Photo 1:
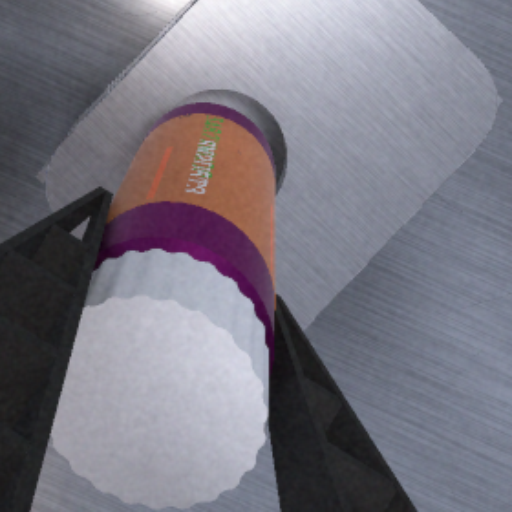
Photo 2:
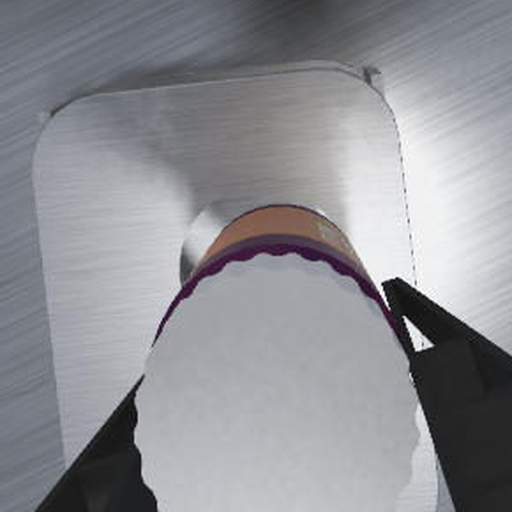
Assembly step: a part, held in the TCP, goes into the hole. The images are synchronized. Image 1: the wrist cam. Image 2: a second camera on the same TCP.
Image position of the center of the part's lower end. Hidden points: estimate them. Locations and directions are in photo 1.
(206, 164)
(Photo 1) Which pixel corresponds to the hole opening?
(218, 157)
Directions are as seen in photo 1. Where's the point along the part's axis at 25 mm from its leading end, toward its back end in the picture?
(195, 211)
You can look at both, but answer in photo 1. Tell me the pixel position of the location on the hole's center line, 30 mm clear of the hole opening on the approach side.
(225, 194)
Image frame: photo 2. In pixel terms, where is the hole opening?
(262, 268)
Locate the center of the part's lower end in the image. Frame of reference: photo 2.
(281, 287)
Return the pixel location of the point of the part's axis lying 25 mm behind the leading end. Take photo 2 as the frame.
(280, 312)
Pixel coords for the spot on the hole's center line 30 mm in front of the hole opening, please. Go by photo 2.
(258, 322)
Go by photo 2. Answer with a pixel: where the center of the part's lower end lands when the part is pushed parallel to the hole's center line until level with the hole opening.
(281, 263)
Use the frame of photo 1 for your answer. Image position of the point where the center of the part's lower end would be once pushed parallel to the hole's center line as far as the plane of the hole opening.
(204, 148)
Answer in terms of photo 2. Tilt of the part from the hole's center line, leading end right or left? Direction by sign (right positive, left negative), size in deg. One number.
0.8
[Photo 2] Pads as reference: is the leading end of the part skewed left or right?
left
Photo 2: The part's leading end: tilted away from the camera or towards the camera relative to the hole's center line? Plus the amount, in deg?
11.1° away
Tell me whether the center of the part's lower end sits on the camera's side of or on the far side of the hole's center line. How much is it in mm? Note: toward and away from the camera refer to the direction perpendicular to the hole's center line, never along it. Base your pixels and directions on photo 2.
1.6 mm to the camera's side
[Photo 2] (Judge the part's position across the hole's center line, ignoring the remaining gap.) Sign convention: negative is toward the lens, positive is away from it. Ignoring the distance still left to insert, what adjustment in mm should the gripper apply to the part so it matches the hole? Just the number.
1.6
